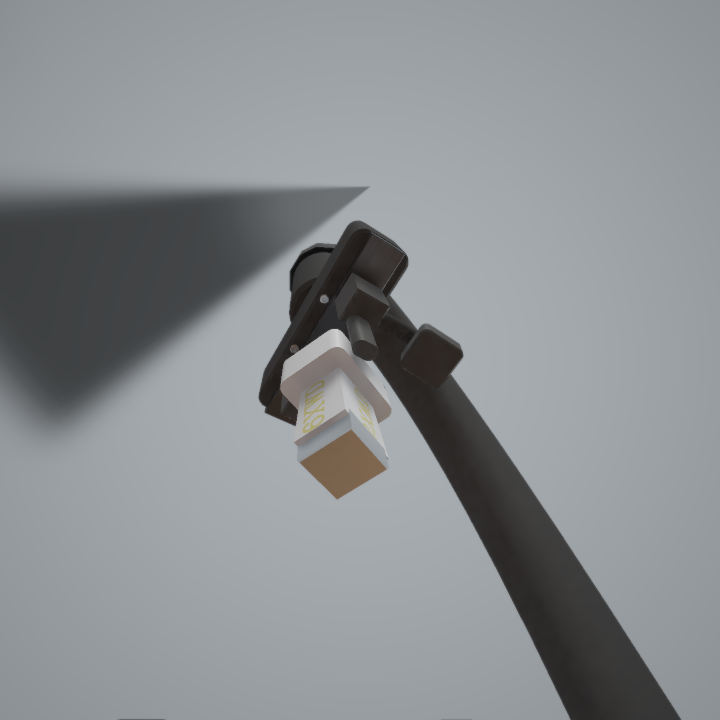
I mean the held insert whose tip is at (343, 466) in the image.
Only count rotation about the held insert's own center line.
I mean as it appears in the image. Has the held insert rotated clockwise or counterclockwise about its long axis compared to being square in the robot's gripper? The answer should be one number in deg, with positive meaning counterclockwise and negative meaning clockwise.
-23.4

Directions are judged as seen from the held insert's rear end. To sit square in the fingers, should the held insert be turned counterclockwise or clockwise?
clockwise

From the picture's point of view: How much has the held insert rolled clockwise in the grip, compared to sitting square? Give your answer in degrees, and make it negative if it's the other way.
23.4

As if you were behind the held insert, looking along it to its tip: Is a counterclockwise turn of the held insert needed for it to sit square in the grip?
no
